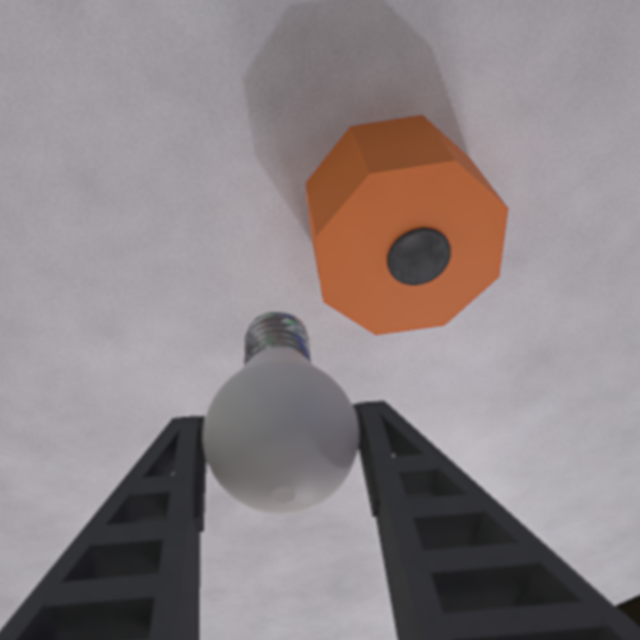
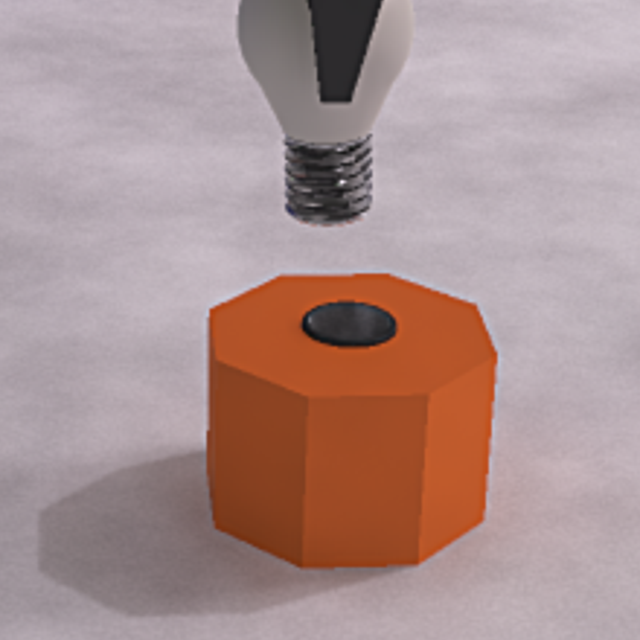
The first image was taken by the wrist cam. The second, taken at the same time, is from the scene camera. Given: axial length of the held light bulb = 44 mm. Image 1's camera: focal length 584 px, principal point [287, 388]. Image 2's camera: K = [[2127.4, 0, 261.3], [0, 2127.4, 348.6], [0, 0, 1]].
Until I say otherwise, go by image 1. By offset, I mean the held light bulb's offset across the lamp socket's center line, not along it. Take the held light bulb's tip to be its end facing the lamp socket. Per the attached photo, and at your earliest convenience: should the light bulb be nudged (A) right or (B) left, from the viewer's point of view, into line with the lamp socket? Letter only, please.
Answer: A
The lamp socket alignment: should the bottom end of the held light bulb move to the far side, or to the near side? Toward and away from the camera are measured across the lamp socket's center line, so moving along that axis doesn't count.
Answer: far side
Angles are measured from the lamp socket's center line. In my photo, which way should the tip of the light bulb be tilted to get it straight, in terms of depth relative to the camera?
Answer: Toward the camera
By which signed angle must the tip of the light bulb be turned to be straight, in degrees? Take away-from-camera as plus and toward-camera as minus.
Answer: -3°
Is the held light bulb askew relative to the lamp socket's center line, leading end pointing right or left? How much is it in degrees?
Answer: 0°
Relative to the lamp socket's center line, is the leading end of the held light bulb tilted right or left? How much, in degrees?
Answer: 0°
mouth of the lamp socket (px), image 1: [419, 259]
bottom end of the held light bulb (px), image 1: [276, 337]
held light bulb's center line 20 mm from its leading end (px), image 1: [279, 397]
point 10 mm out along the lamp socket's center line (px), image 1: [428, 278]
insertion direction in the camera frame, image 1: [-0.06, -0.67, 0.74]
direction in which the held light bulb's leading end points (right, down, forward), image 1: [-0.04, -0.63, 0.77]
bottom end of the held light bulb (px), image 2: [328, 209]
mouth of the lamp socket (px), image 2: [349, 320]
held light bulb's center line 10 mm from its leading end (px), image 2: [327, 150]
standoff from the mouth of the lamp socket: 38.6 mm
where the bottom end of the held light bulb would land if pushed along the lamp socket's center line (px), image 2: [320, 425]
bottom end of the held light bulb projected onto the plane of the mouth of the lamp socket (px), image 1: [270, 248]
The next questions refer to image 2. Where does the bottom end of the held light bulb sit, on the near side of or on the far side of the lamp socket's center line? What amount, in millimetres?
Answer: 40.5 mm to the near side
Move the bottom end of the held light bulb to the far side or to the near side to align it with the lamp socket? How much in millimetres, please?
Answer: 40.5 mm to the far side
